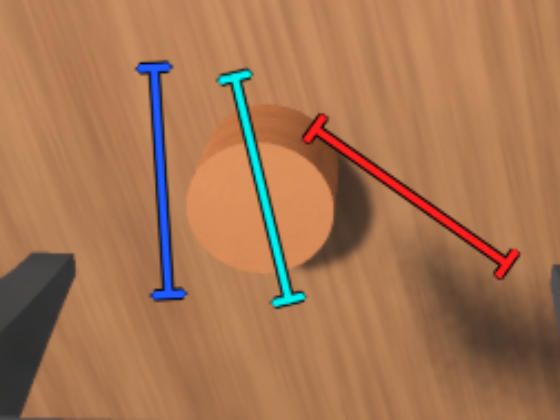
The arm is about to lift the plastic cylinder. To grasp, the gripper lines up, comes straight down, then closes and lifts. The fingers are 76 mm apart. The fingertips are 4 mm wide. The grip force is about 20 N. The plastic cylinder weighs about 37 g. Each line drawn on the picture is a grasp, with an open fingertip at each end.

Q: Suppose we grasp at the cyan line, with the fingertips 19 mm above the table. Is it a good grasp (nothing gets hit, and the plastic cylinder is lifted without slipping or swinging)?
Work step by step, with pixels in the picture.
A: Open fingertips: [234, 77] and [288, 299]
Way in: clear.
The fingers overlap it by 10 mm from their tips.
Width at the pads: 42 mm
Once gripped, the pads press on it head-on.
Weight: about 37 g
Center of mass: [265, 187], 0 mm horizontally from the middle of where it's gripped
The pads can hold that.
Answer: Yes
